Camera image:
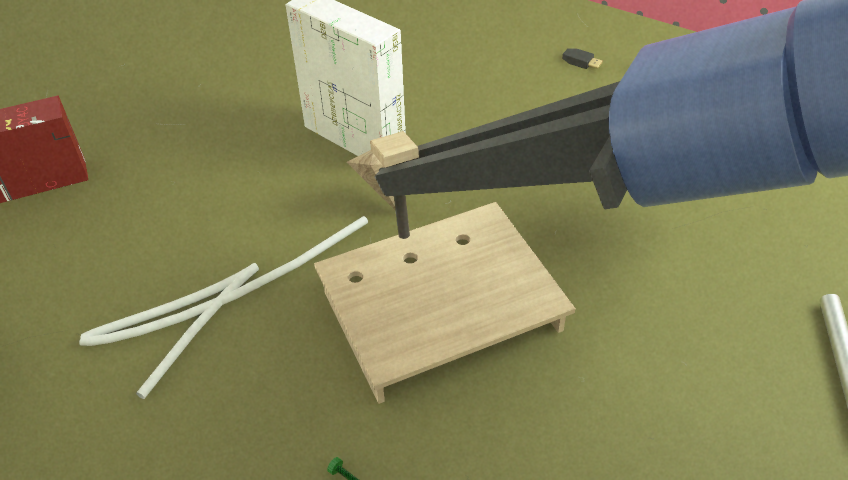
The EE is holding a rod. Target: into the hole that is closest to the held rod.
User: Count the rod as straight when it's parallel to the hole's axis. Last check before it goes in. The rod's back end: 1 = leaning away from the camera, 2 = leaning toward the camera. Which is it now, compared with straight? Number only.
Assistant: 1
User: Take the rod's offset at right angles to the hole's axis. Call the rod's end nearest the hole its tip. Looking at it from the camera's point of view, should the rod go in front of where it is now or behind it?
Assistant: front
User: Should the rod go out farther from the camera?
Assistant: No
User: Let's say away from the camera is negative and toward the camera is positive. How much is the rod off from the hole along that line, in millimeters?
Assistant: -4.2 mm
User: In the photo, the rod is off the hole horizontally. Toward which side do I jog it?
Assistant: The right side
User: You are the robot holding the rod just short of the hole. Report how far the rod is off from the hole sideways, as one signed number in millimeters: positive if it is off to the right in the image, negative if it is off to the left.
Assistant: -2.3 mm
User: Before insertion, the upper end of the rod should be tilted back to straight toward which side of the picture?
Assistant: Right
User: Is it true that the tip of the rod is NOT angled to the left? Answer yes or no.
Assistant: yes
